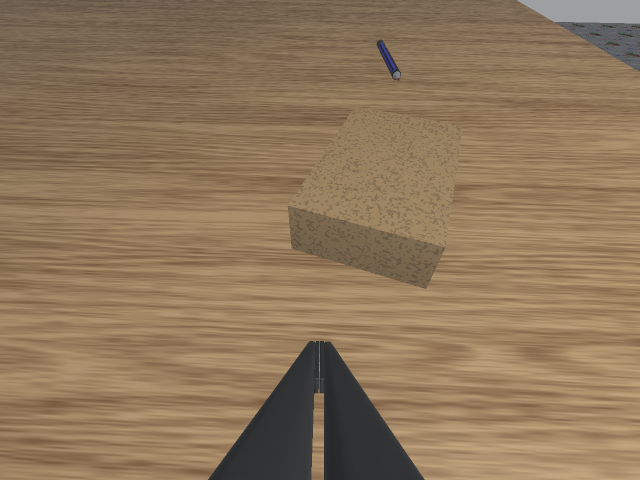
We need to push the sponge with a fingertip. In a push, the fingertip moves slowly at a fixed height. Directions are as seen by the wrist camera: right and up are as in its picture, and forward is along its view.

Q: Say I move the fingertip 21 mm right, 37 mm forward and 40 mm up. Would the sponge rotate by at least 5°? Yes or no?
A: No

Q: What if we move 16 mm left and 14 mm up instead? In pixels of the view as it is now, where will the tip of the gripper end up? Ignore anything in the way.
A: (270, 302)

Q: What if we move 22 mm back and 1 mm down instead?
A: (319, 380)
